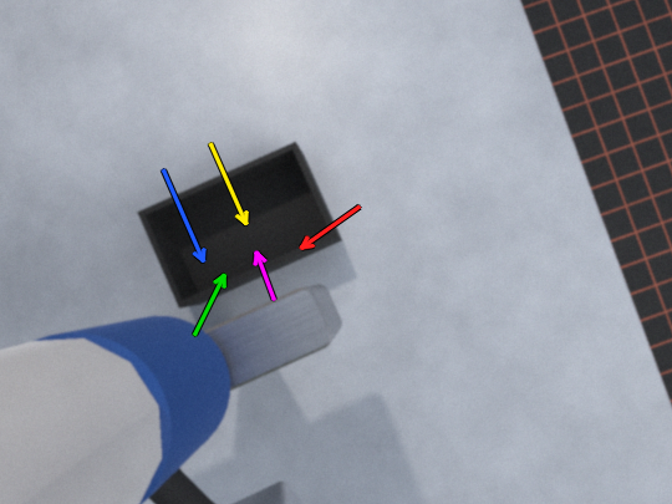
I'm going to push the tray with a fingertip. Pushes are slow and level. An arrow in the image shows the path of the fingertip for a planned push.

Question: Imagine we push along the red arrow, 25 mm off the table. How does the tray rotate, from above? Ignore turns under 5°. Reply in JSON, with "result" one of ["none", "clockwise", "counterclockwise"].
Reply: {"result": "clockwise"}

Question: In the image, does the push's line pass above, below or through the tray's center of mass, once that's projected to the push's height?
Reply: Below it

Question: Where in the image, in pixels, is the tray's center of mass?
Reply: (247, 227)

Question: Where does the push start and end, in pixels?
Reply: From (358, 207) to (302, 247)
